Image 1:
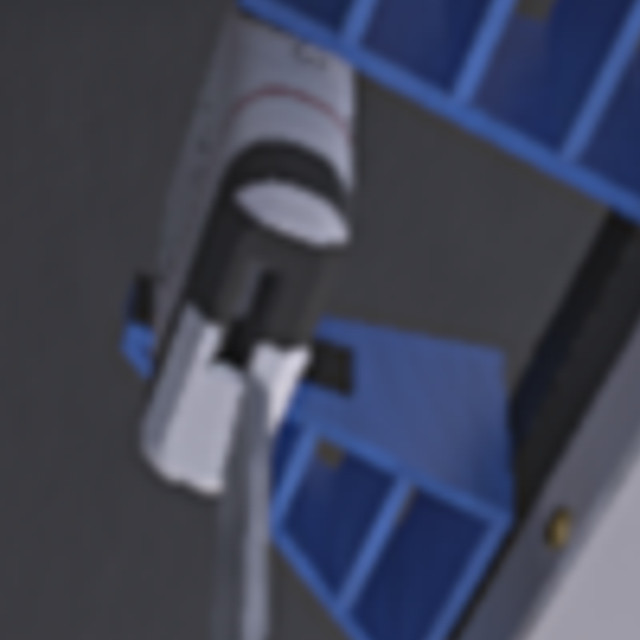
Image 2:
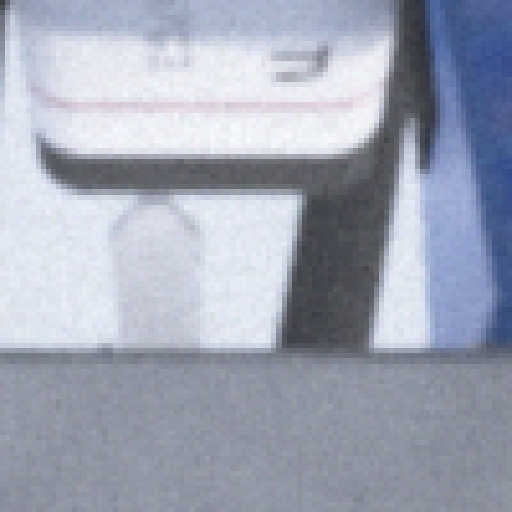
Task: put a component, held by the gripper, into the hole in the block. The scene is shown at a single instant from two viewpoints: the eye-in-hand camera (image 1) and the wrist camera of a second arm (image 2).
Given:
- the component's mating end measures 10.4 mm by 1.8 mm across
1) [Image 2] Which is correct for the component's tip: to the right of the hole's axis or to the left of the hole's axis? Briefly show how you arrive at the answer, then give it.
Leading end at (154, 200), hole at (166, 142)
Gap along the axis ≈ 12.1 mm
Pushed straight in, it lands at (151, 143)
Its miss has a component of 15.4 px to the left
Scale that way ≈ 9.72 px/mm
Offset = 15.4 / 9.72 = 1.6 mm
Answer: left

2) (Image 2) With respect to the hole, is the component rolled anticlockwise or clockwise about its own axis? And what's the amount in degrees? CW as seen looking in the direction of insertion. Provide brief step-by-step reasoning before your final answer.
Across its leading end, its midline runs from (138, 200) to (169, 201)
Matched to the hole, that would run from (138, 200) to (169, 200)
So it's rolled about 2° anticlockwise
Answer: anticlockwise, 2°
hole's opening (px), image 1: (246, 324)
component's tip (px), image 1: (247, 385)
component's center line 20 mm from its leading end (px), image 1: (241, 521)
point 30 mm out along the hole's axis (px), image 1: (233, 518)
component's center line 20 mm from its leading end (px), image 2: (158, 285)
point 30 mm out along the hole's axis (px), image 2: (171, 274)
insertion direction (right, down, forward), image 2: [0.00, -0.61, -0.79]
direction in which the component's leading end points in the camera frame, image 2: [0.00, -0.62, -0.78]
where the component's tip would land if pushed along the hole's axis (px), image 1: (252, 310)
